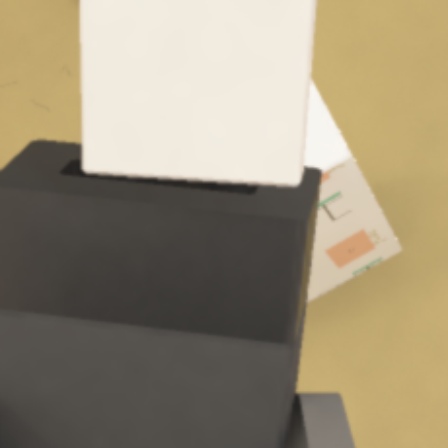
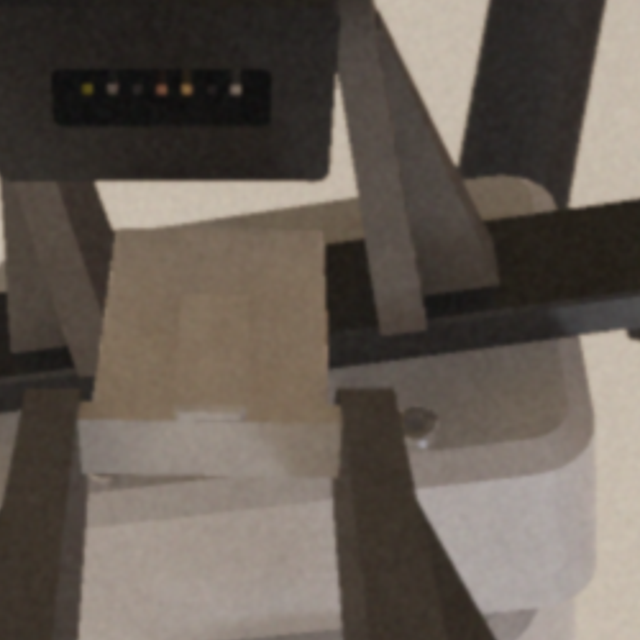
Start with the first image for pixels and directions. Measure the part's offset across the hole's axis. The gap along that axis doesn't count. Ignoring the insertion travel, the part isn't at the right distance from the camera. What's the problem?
It's too close to the camera.

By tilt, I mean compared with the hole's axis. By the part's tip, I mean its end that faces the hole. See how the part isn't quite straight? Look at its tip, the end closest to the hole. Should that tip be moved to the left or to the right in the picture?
Left

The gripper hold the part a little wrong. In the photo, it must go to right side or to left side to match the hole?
Left side

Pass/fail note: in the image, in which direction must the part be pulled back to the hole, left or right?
Left

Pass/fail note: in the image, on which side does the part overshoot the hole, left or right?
Right
